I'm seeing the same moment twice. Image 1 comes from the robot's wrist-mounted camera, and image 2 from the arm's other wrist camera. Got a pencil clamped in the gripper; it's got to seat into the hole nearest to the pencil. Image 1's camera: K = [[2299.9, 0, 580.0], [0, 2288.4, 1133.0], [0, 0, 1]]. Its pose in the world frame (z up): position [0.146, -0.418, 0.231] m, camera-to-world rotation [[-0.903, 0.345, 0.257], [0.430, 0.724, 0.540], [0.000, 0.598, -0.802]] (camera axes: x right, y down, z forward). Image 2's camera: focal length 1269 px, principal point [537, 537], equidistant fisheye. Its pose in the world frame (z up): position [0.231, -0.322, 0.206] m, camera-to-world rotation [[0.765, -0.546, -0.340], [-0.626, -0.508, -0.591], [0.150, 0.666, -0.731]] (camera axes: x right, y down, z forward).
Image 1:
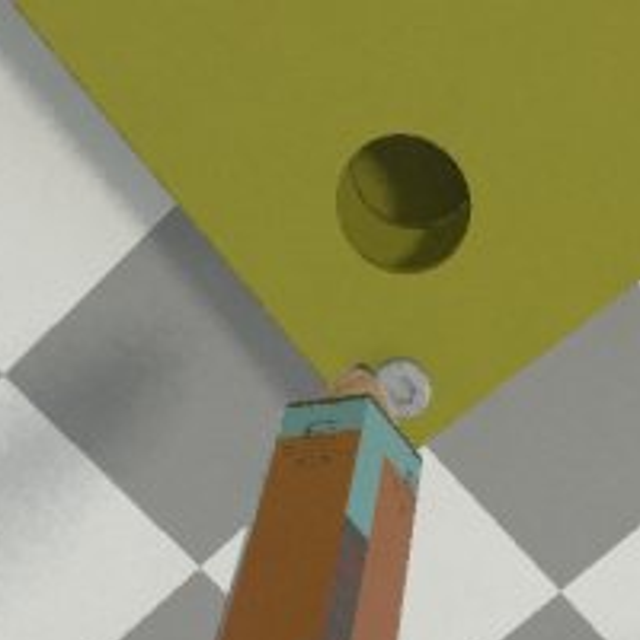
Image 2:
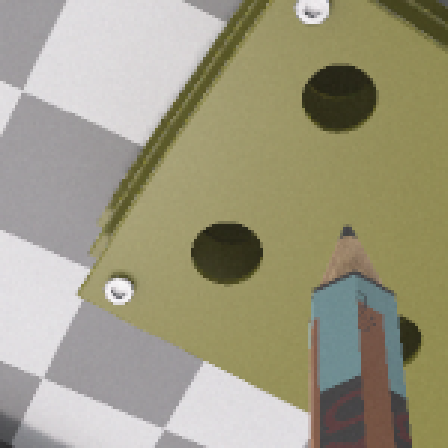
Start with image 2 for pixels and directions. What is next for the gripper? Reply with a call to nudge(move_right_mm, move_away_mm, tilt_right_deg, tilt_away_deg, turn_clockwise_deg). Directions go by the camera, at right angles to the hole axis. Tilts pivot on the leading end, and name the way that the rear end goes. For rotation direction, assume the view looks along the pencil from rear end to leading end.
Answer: nudge(-0.2, 0.1, 0, 0, 0)
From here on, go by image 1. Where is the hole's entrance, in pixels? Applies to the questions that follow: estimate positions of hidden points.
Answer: [403, 205]
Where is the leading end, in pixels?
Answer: [362, 369]
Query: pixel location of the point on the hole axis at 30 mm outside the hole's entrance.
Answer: [378, 314]
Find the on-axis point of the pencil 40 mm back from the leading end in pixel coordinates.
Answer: [312, 603]
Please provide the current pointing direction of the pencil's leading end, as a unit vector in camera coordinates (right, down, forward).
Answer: [-0.01, -0.60, 0.80]
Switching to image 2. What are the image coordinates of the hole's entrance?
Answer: [339, 99]
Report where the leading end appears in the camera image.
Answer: [348, 229]
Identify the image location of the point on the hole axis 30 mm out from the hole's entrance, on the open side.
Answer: [343, 185]
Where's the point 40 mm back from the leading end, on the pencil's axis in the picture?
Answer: [358, 426]
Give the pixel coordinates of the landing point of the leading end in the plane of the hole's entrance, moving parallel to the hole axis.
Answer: [341, 98]
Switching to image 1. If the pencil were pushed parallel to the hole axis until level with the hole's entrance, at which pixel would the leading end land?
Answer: [400, 205]
